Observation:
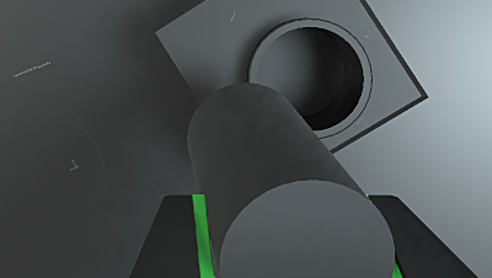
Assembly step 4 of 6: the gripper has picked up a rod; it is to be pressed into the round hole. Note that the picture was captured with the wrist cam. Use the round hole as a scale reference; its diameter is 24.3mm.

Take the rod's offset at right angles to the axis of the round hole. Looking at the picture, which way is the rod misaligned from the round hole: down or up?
Down
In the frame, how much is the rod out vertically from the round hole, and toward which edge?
11.1 mm, toward the bottom edge
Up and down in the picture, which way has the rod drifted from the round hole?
Down
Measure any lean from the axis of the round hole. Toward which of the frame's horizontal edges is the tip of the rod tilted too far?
Toward the top edge
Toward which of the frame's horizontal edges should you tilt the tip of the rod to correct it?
Toward the bottom edge
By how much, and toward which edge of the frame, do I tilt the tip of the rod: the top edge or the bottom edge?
10° toward the bottom edge
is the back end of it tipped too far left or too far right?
right
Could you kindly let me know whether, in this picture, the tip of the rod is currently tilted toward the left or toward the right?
The tip is tilted toward the left.
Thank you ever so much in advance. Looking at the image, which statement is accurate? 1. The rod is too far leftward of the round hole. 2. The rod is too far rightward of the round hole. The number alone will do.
1
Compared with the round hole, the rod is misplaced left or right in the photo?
Left
